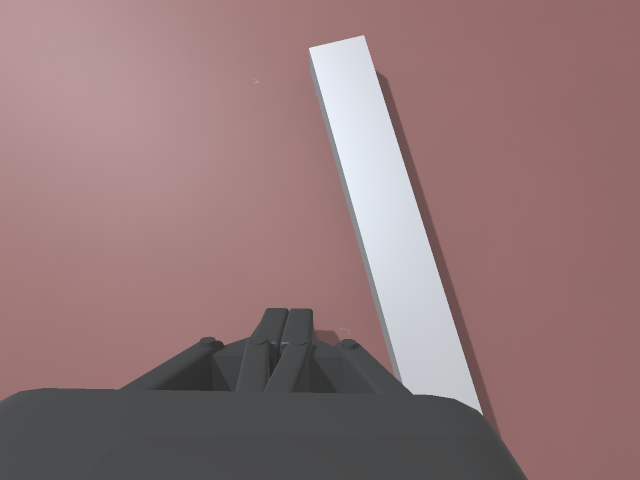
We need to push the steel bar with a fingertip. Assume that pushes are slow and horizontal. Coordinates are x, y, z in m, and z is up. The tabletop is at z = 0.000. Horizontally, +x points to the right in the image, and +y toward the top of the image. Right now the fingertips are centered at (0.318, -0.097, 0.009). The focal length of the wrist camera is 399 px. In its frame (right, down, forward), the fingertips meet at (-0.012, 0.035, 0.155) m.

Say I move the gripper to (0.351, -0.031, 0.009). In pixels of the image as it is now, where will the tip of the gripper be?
(371, 169)

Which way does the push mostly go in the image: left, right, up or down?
up

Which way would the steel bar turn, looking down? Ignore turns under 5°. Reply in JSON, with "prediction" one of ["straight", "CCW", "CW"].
{"prediction": "CW"}
